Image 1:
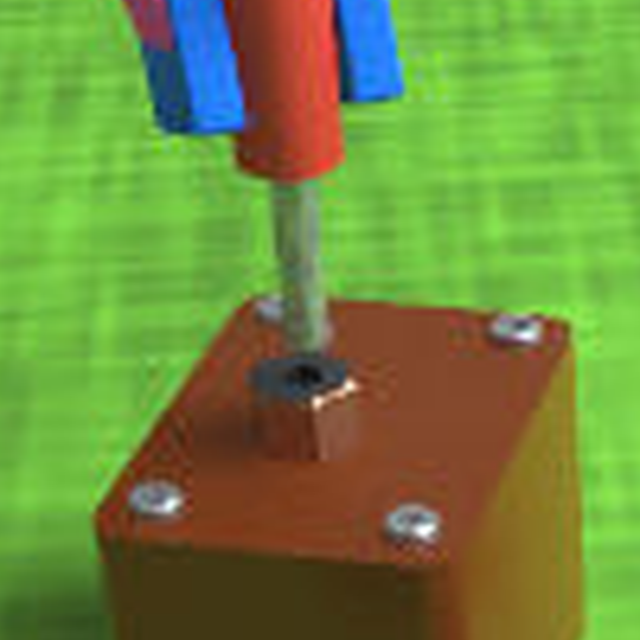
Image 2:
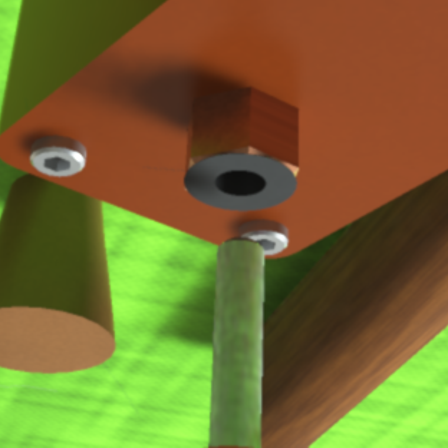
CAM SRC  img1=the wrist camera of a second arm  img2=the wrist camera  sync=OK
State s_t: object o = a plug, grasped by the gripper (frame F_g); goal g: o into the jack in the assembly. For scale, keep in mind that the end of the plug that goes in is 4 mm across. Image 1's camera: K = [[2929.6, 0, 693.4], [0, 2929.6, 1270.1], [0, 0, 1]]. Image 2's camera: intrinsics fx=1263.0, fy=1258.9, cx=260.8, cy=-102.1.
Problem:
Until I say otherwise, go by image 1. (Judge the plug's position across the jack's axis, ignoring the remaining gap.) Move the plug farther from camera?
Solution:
Yes

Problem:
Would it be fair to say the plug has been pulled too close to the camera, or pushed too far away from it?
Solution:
pulled

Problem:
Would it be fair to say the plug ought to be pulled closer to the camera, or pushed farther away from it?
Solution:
pushed

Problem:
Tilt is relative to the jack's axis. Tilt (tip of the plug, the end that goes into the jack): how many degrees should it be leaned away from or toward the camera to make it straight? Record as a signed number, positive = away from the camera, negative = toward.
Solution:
-2.2°

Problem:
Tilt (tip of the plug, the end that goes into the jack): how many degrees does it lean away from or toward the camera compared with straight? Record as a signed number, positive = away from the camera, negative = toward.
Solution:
2.2°

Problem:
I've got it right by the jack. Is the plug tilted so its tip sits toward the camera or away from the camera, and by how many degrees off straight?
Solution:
Tip away from the camera, 2.2°

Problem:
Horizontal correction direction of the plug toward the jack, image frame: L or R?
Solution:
L

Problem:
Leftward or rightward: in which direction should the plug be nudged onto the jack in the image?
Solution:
Leftward

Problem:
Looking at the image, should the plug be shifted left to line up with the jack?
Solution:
Yes
